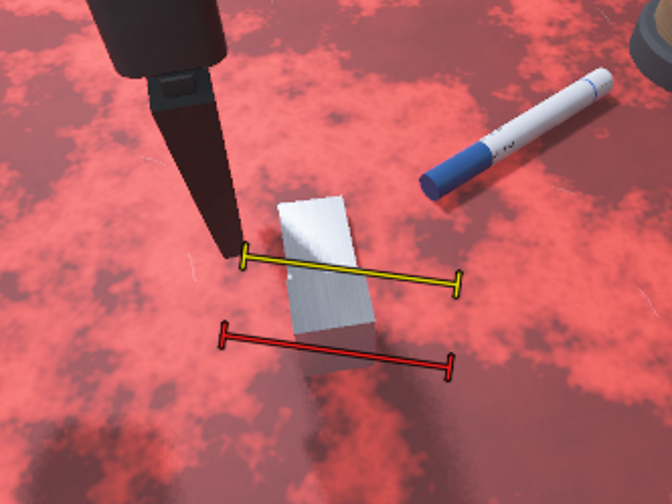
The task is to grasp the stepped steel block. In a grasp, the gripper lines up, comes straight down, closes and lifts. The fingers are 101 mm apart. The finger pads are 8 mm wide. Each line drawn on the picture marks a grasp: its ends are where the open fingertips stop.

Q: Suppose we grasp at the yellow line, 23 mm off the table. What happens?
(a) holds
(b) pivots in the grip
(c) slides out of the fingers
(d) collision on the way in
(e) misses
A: e
